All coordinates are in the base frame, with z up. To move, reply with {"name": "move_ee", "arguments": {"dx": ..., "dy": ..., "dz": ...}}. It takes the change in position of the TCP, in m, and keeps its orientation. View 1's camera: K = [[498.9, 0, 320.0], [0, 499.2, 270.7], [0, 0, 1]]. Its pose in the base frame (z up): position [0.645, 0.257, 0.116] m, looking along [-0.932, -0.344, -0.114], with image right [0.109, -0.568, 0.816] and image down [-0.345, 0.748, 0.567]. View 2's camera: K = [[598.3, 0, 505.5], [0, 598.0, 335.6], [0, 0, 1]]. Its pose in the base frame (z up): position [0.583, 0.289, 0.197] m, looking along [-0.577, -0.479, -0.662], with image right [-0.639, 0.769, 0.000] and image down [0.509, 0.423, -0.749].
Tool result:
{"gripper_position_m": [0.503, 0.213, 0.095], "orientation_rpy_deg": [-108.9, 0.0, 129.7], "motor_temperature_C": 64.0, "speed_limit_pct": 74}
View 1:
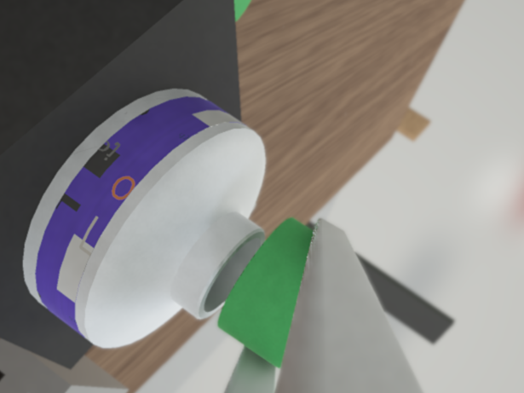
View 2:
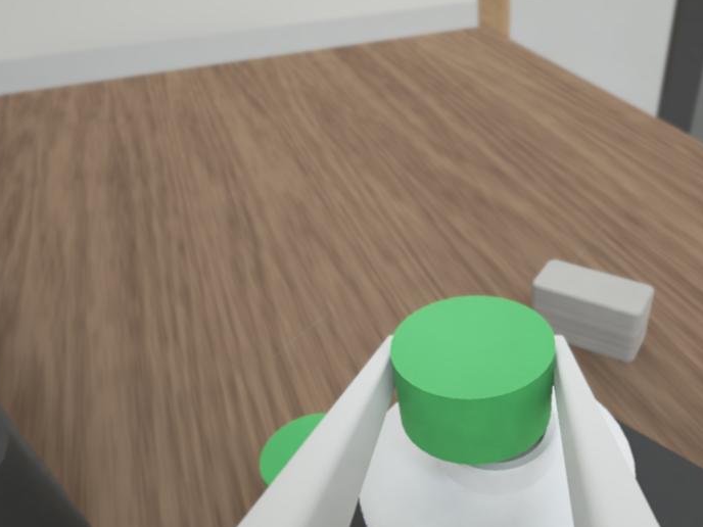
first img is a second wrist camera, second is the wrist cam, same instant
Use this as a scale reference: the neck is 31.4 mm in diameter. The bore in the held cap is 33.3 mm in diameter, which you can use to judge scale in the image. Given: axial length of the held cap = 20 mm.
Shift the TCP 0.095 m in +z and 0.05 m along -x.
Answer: {"name": "move_ee", "arguments": {"dx": -0.050, "dy": 0.000, "dz": 0.095}}

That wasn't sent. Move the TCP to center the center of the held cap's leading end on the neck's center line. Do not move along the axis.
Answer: {"name": "move_ee", "arguments": {"dx": -0.003, "dy": 0.004, "dz": 0.000}}
